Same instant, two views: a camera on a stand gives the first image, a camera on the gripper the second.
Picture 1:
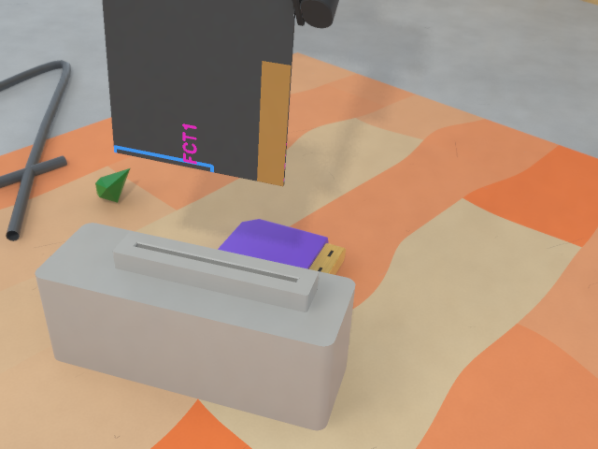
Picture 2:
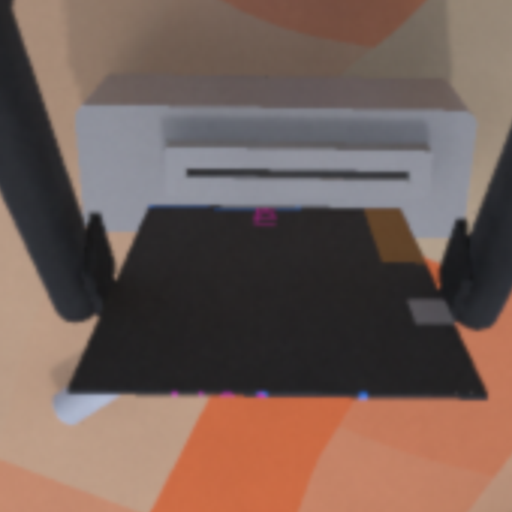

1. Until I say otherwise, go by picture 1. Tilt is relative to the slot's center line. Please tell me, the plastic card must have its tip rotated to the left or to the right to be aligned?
To the right.

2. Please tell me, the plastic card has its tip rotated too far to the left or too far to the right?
Too far to the left.

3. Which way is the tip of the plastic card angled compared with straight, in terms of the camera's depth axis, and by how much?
Toward the camera, 3°

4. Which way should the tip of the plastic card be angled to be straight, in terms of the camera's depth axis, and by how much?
Away from the camera, 3°

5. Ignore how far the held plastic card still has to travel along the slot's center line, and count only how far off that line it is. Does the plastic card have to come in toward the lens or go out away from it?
in

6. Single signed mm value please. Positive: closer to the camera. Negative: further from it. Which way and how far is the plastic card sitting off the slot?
-4.4

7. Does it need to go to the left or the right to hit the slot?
right

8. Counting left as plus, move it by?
-3.9 mm

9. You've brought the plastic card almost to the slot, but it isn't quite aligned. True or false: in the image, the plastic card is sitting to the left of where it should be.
True
